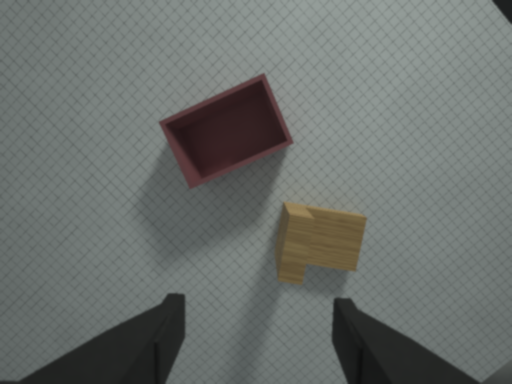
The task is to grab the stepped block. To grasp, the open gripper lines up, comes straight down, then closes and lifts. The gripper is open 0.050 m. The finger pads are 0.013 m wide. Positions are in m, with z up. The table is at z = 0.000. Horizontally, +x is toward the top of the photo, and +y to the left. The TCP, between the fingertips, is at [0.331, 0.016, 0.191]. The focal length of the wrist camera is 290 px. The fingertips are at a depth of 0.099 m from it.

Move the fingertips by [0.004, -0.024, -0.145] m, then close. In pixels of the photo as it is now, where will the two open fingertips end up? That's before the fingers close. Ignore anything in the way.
[259, 218] and [319, 219]

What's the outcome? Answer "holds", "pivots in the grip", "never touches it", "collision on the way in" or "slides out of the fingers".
holds

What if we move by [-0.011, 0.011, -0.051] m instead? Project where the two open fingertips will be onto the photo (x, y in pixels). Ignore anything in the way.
[190, 283] and [286, 285]

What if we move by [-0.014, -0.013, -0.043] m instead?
[234, 294] and [335, 297]

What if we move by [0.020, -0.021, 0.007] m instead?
[245, 265] and [408, 270]

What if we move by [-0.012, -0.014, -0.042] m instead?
[236, 292] and [338, 295]

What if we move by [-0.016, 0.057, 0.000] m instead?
[26, 355] and [166, 359]
